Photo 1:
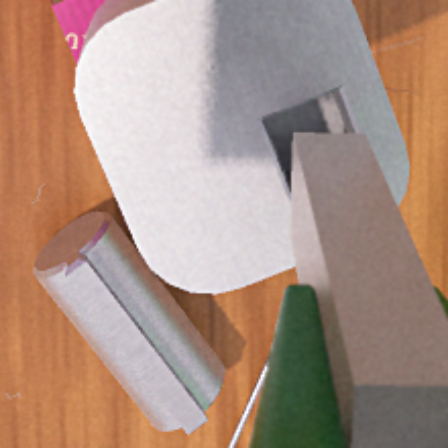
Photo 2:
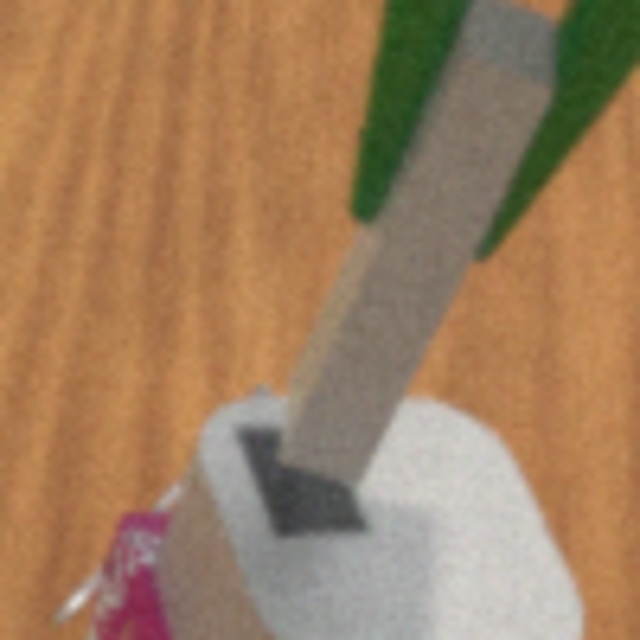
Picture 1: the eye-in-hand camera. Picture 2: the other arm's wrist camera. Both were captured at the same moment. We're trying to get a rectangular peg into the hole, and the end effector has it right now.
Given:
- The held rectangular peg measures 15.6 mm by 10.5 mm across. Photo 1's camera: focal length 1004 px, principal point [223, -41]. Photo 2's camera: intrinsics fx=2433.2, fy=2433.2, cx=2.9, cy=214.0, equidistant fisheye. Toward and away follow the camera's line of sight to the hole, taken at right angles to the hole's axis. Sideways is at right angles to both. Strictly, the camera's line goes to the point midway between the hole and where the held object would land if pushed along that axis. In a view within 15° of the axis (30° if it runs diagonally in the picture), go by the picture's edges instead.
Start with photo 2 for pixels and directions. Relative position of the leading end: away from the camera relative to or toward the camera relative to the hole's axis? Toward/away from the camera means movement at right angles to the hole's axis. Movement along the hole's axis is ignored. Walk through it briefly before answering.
Photo 2: leading end at [323, 433], hole at [304, 480]
Photo 1: leading end at [327, 183], hole at [321, 157]
Let g be the gap along the axis, d the offset away from photo 2's camera, and s the offset to the right in photo 2
s ≈ 0.0 mm
In photo 2 it looks 6.2 mm out along the axis: 0.76 g + 0.65 d = 6.2
In photo 1 it looks -0.8 mm across the axis (right is positive): -0.58 d - 0.81 s = -0.8
Solving: g = 7.0 mm, d = 1.4 mm
Final answer: Away
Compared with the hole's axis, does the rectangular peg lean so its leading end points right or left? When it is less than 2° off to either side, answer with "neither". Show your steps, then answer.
Leading end at [323, 433]
50 mm back along its center line: [474, 111]
If it were straight, that would be at [453, 109]
The difference has a component of 20.4 px right
At about 8.97 px/mm, that's 20.4 / 8.97 = 2.3 mm
Its tail end leans asin(2.3 / 50) = 3° that way, so its leading end points left
Final answer: Left
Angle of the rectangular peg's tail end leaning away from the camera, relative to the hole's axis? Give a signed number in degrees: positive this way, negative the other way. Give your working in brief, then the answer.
Leading end at [323, 433]
50 mm back along its center line: [474, 111]
If it were straight, that would be at [453, 109]
The difference has a component of 6.7 px away from the camera
At about 4.67 px/mm, that's 6.7 / 4.67 = 1.4 mm
Its tail end leans asin(1.4 / 50) = 2° that way, so its leading end points toward the camera
Final answer: 2
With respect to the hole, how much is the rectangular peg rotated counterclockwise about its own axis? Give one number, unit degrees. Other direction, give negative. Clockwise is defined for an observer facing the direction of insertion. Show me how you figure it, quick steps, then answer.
Across its leading end, its midline runs from [283, 420] to [363, 446]
Matched to the hole, that would run from [285, 431] to [361, 434]
So it's rolled about 22° clockwise
Final answer: -22
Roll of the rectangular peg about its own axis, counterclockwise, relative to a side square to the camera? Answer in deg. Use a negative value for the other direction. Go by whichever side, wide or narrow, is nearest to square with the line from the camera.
12
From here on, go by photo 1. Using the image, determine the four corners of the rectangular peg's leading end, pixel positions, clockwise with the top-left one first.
[293, 132], [365, 133], [360, 234], [289, 233]
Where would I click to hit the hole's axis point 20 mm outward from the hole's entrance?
[345, 212]
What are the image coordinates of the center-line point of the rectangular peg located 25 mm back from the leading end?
[351, 267]
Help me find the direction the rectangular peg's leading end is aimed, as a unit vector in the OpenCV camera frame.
[-0.02, -0.18, 0.98]
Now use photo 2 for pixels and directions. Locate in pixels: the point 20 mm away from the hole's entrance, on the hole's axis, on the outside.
[352, 362]
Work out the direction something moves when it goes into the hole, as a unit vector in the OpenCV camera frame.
[-0.21, 0.77, 0.60]
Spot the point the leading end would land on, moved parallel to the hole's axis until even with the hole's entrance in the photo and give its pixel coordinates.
[307, 473]
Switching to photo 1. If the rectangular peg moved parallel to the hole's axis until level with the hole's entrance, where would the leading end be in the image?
[319, 166]
